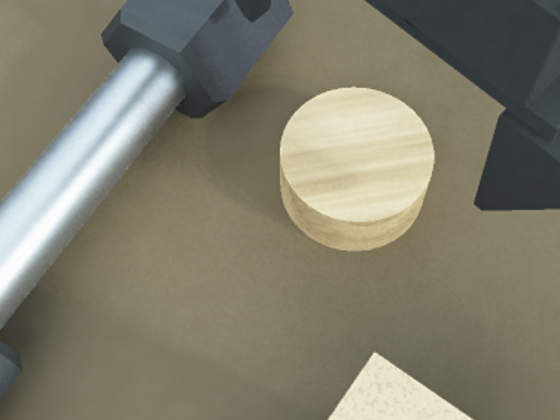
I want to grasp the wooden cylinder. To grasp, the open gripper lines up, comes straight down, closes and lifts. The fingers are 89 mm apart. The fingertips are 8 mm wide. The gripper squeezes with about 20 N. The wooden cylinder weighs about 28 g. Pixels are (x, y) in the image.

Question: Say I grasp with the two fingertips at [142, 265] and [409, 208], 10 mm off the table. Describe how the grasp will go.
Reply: A finger hits the wooden cylinder on the way in.
